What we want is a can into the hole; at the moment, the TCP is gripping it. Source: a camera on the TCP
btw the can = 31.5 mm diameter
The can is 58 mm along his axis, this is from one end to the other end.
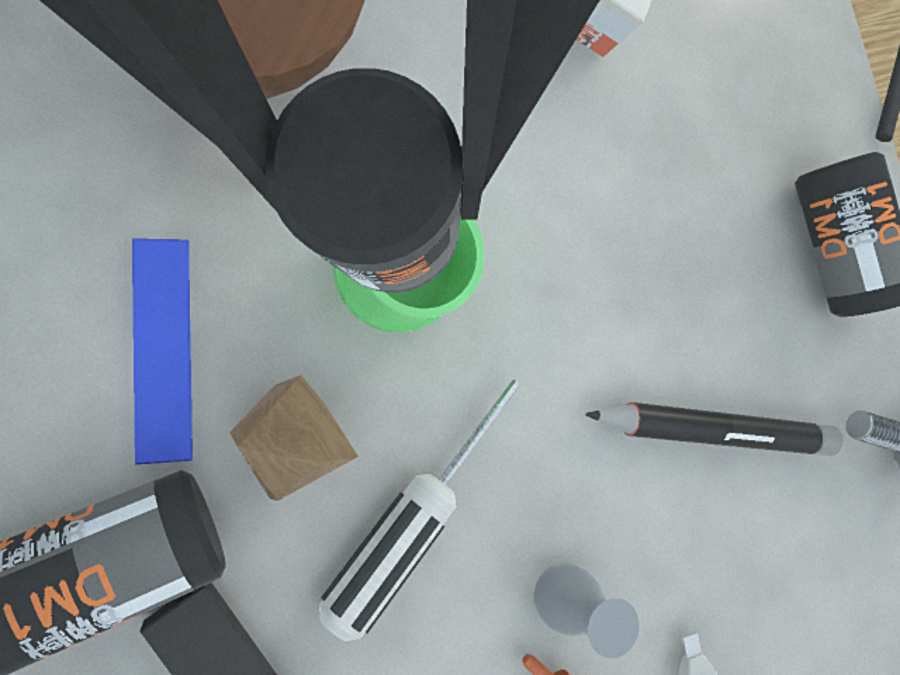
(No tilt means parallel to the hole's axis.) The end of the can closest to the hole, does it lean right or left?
It leans right.
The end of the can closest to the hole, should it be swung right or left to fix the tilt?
It should be swung left.
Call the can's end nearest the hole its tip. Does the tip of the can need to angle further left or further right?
Further left
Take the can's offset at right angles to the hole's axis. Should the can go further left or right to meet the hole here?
right
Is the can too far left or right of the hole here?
left
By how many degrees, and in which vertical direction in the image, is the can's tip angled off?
3° up
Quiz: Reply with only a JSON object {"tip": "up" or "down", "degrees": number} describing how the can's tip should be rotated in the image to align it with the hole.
{"tip": "down", "degrees": 3}
